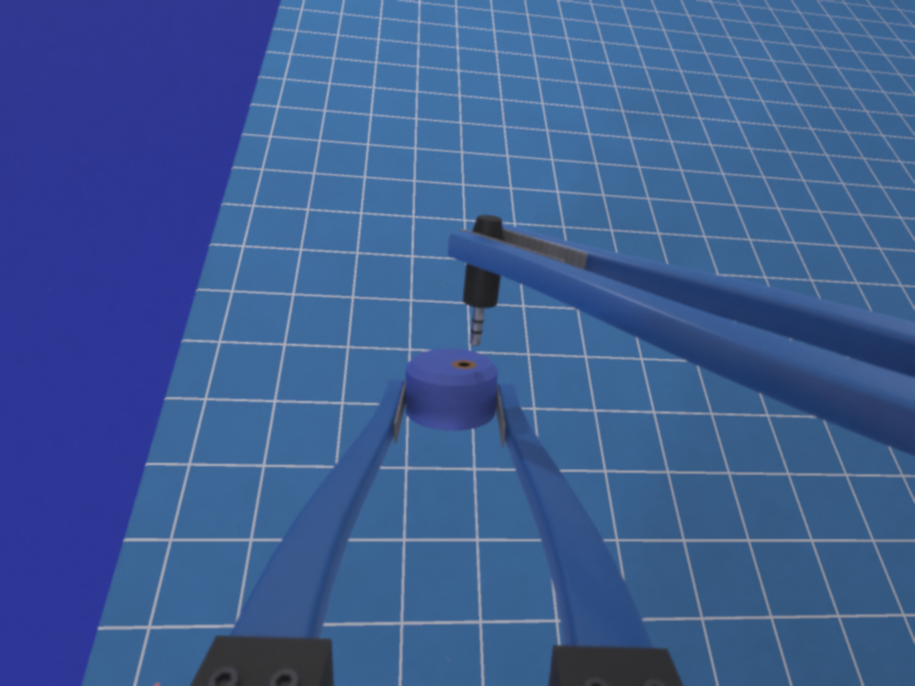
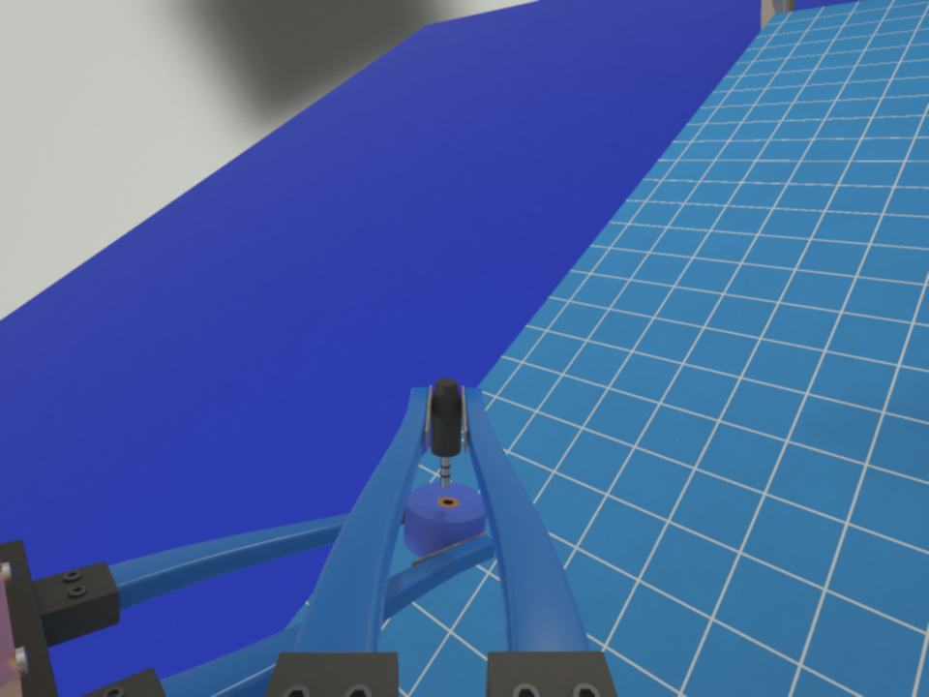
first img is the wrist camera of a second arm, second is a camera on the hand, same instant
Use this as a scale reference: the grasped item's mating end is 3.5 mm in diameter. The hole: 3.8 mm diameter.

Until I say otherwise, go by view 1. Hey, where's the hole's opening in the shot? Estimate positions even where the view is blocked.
(464, 364)

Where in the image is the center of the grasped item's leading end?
(475, 344)

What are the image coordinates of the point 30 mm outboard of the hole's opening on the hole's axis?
(467, 270)

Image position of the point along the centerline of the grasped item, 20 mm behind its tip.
(482, 282)

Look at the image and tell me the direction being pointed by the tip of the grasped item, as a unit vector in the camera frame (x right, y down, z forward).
[-0.09, 0.89, 0.44]

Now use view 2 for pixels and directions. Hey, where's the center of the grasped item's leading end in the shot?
(445, 486)

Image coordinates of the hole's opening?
(448, 502)

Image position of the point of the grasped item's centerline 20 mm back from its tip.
(446, 433)

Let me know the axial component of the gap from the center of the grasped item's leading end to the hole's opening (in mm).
8.5

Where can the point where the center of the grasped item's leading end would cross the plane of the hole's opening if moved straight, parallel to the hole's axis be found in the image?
(443, 509)

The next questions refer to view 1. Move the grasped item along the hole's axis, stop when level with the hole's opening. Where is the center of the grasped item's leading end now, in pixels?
(473, 370)

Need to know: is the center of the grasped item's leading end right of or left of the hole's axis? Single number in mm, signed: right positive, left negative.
3.1

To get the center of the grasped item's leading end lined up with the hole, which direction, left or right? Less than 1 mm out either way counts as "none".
left

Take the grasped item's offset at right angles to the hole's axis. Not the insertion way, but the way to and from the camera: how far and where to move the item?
4.7 mm farther from the camera

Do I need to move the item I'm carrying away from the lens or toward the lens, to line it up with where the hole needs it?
I need to move it away from the lens.

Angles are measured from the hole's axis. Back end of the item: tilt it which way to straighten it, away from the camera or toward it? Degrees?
Away from the camera, 8°

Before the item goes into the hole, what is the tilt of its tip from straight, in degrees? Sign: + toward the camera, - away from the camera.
-8°

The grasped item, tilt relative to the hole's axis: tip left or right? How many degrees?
3° left

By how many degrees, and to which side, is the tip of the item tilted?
3° to the left

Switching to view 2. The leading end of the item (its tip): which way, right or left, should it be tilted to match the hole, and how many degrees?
Left, 4°

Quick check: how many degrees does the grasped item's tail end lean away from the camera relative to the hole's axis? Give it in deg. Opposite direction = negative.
-8
